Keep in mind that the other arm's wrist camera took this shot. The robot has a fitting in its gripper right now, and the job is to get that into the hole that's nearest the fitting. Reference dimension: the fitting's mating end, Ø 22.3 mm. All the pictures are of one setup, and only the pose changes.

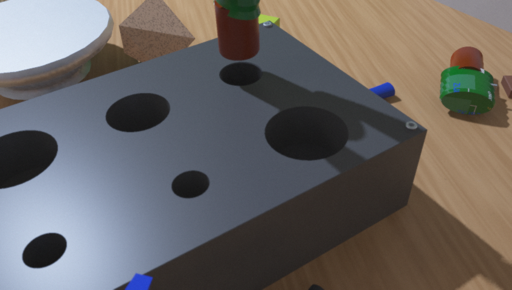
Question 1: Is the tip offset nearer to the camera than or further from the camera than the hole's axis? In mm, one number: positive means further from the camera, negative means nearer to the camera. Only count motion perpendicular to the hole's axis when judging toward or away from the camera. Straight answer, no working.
0.0
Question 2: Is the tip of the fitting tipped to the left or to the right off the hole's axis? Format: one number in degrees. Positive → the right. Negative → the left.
0
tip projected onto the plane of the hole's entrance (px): (240, 73)

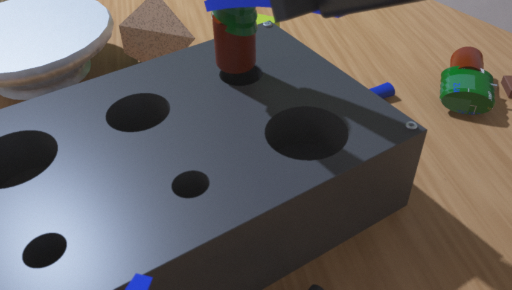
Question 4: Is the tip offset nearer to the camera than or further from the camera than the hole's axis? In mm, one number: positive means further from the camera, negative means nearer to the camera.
-0.4
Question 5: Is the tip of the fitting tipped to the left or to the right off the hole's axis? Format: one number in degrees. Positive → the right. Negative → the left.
-1
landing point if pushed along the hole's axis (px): (236, 74)

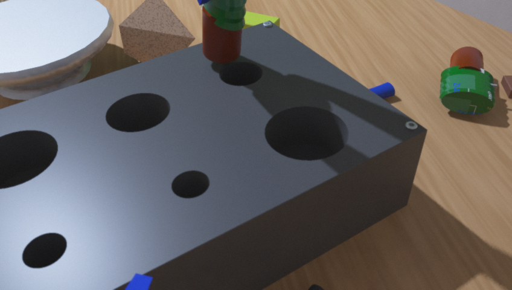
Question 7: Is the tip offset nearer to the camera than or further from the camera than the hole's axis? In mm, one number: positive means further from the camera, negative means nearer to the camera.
15.4
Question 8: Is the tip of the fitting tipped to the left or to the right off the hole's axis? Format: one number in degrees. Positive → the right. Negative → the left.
-6
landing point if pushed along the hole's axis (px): (222, 60)

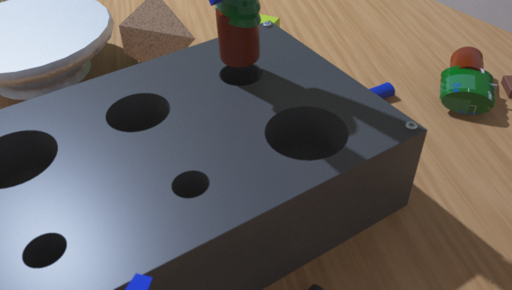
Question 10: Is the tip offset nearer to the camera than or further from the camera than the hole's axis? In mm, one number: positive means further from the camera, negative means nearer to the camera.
0.5
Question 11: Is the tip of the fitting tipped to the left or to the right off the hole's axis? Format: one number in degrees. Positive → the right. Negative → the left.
0
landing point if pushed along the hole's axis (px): (241, 72)

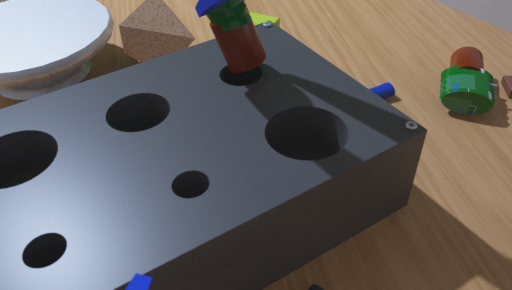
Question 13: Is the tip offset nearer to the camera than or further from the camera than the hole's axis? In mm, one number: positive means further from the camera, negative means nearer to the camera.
3.1
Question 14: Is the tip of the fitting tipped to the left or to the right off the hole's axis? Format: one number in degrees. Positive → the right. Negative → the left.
19
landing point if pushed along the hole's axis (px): (248, 70)

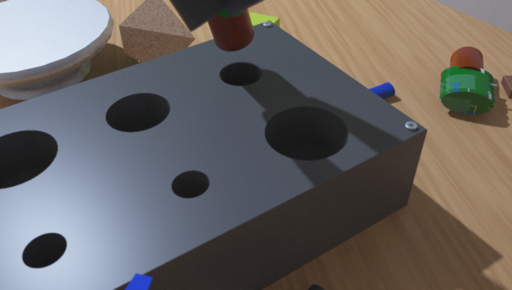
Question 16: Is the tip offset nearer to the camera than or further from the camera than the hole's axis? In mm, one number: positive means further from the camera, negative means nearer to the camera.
6.1
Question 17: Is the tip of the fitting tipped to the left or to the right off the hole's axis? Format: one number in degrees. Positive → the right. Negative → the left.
11
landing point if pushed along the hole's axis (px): (237, 67)

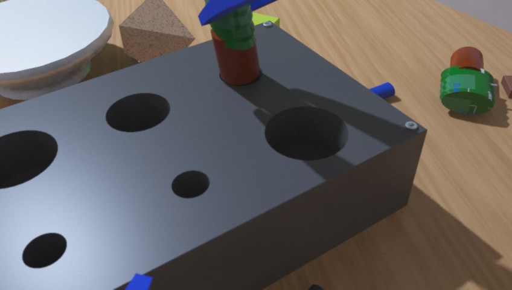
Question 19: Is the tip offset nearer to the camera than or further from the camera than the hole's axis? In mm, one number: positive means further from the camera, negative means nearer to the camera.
-3.2
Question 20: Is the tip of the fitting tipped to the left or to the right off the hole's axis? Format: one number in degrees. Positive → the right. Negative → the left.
6
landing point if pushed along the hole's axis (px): (240, 76)

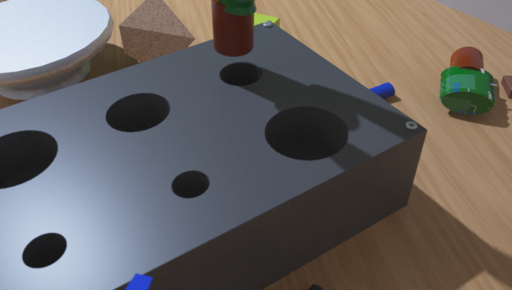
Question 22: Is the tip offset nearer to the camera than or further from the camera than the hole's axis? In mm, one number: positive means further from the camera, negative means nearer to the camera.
4.7
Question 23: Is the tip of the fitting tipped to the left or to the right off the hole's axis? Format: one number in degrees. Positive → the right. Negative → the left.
-3
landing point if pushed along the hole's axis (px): (235, 69)
